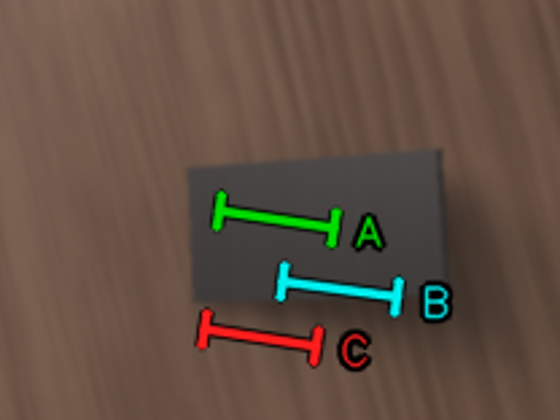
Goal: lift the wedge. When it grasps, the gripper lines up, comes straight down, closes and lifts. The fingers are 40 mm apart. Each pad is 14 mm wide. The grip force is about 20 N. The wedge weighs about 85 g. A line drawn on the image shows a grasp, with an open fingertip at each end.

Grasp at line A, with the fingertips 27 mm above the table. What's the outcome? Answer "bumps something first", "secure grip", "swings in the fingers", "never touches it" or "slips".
bumps something first
